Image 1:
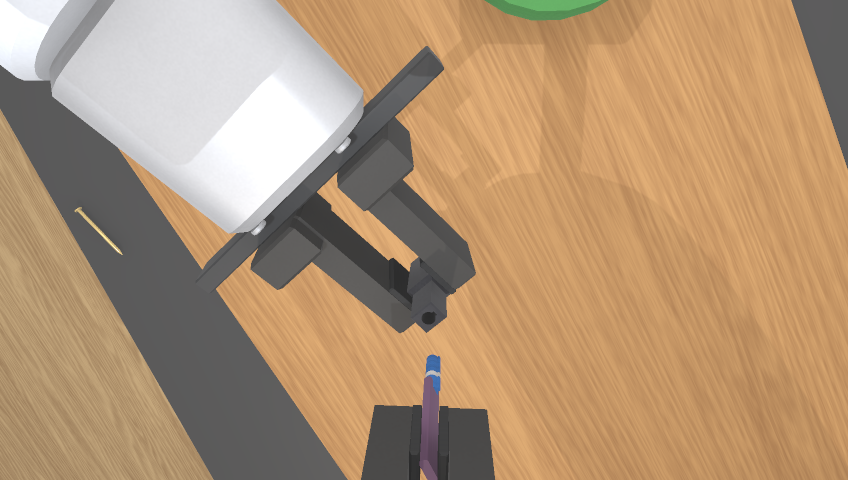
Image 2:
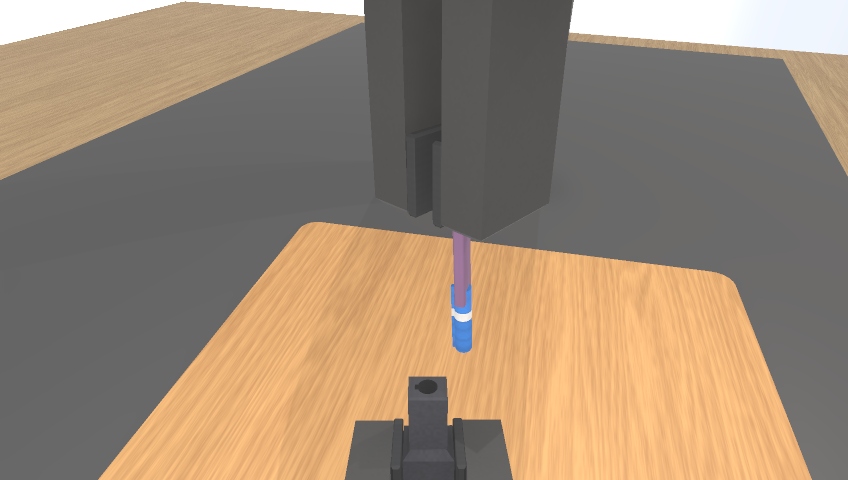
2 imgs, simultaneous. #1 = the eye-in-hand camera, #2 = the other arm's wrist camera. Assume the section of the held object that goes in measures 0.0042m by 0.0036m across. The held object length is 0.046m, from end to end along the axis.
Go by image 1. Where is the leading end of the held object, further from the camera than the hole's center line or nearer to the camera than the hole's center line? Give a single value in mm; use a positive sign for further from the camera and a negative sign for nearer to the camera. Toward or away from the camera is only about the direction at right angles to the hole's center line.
+13

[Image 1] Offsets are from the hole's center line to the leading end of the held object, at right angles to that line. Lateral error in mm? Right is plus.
2 mm

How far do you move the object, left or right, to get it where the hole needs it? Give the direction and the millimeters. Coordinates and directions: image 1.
2 mm left

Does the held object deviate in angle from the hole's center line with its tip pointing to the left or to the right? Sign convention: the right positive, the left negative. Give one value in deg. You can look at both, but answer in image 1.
0

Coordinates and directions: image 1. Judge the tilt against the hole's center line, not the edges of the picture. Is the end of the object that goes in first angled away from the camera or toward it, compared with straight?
away

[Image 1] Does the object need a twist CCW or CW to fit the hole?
It needs an 18° twist CCW.

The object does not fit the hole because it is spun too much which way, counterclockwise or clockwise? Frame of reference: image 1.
clockwise
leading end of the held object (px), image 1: [432, 359]
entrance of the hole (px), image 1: [428, 318]
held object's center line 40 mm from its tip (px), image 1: [428, 453]
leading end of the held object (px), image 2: [463, 347]
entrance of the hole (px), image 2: [427, 386]
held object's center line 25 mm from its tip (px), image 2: [462, 251]
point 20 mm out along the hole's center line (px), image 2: [426, 306]
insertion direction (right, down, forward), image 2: [0.01, 0.87, 0.49]
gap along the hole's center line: 1 mm
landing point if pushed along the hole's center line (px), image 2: [463, 352]
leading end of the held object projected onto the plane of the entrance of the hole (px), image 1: [432, 356]

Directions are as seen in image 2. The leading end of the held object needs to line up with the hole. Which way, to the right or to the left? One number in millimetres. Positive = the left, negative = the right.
+8

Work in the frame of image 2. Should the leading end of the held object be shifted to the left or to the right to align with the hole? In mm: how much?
left, 8 mm
